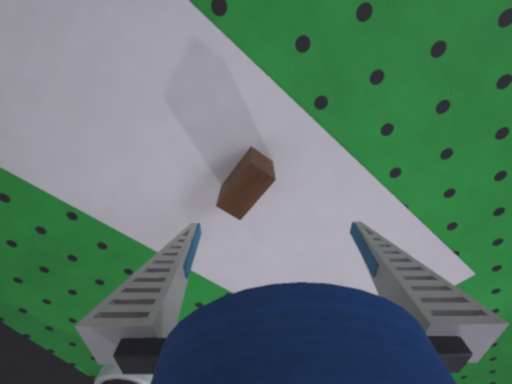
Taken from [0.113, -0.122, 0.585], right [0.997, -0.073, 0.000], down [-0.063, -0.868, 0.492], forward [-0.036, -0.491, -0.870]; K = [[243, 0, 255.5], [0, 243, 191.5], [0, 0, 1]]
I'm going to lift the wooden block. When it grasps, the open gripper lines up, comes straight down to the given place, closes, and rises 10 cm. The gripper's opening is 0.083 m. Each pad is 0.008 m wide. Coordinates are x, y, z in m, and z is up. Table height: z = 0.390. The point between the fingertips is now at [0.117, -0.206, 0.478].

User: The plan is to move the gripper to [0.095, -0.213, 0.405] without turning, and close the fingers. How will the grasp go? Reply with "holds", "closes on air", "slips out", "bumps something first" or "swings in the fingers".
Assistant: holds

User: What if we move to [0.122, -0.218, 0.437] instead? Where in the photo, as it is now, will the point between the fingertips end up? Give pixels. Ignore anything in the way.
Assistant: [278, 205]

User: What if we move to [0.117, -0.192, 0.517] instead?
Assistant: [281, 261]
